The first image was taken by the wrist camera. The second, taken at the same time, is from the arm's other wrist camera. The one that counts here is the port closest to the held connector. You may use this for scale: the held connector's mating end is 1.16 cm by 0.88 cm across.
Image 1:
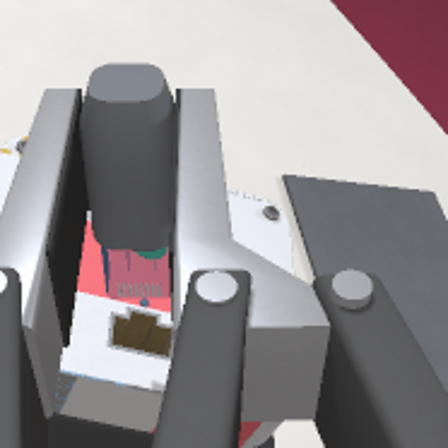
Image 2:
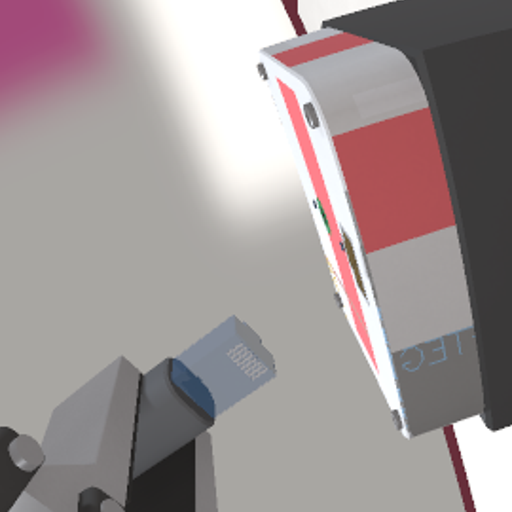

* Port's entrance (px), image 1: (142, 336)
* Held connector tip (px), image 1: (141, 285)
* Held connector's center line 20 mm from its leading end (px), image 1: (134, 203)
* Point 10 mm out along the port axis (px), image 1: (157, 309)
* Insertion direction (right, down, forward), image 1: [-0.34, 0.71, 0.62]
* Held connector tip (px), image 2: (255, 344)
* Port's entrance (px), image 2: (354, 264)
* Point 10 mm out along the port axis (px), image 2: (302, 282)
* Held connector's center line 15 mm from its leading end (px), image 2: (192, 389)
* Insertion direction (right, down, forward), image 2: [0.93, -0.32, -0.18]
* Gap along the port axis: 21.5 mm
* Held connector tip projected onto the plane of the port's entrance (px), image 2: (369, 305)
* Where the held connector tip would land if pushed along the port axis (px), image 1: (109, 347)
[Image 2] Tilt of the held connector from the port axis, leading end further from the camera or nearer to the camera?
Nearer
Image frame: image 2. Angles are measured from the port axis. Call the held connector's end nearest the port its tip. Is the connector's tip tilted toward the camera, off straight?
Yes.
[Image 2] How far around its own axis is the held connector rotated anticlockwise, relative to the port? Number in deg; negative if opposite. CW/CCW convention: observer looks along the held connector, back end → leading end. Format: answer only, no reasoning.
0
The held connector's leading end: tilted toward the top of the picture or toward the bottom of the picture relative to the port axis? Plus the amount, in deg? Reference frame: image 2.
16° up
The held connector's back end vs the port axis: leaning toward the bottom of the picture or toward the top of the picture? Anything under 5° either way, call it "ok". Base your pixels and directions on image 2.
Down
